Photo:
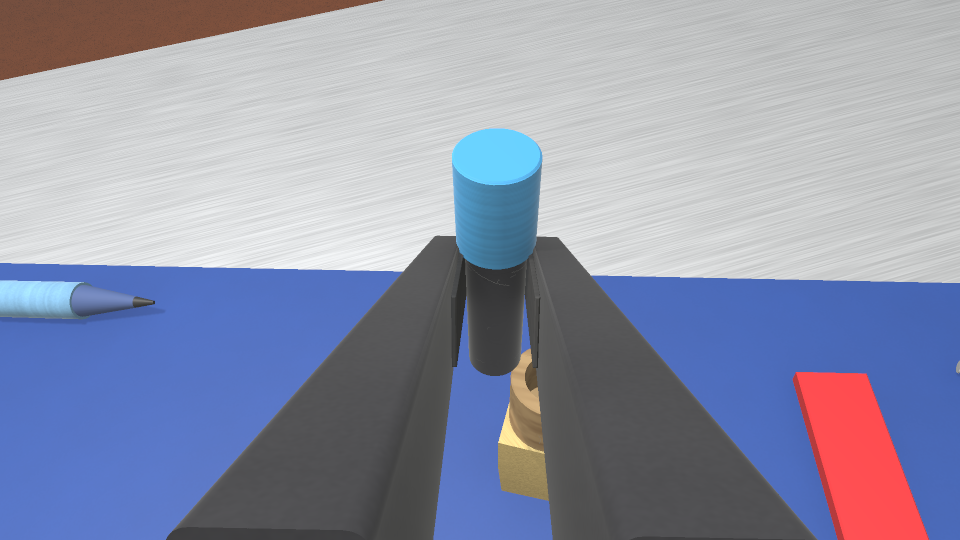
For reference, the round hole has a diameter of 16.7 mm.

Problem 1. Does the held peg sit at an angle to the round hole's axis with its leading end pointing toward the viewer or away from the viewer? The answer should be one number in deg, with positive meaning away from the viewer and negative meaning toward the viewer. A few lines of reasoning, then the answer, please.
If it were straight, the held peg would be seen about 35° from end-on
It's seen about 35° from end-on
Its back end leans 35 - 35 = 0°
Answer: 0
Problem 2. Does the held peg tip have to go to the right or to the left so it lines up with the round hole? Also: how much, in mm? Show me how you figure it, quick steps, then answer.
Leading end at (494, 354), round hole at (553, 377)
Gap along the axis ≈ 10.4 mm
Pushed straight in, it lands at (494, 374)
Its miss has a component of 59.1 px to the left
Scale that way ≈ 3.47 px/mm
Offset = 59.1 / 3.47 = 17.0 mm
Answer: Right, 17.0 mm
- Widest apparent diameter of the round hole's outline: 58 px
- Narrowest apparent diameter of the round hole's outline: 49 px
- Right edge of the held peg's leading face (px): (520, 356)
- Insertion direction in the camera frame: [0.01, 0.67, 0.74]
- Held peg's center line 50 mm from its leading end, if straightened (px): (496, 223)
